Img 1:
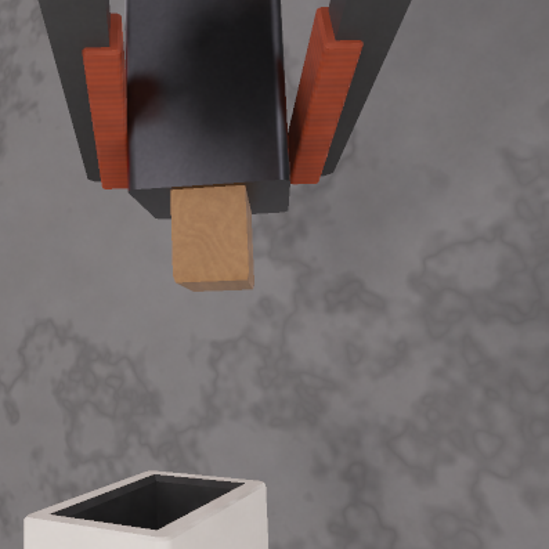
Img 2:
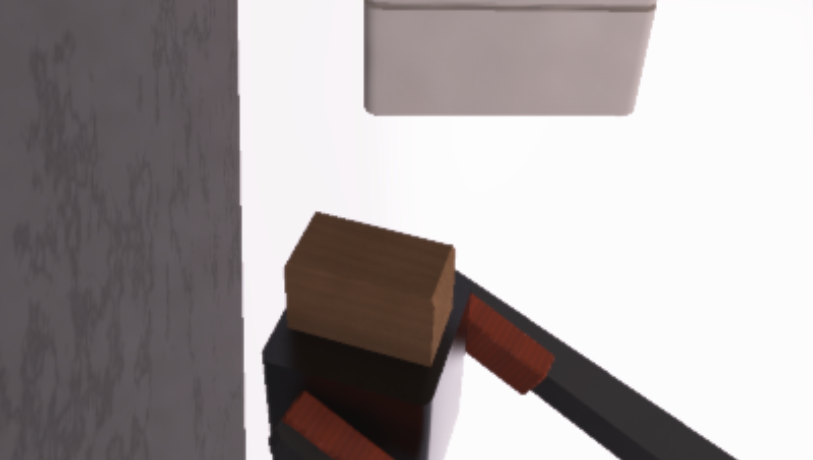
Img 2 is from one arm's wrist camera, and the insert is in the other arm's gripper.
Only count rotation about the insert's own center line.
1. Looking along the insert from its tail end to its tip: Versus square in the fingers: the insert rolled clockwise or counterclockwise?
Clockwise
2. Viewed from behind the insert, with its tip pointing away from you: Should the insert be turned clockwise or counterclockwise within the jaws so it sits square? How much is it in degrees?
10° counterclockwise
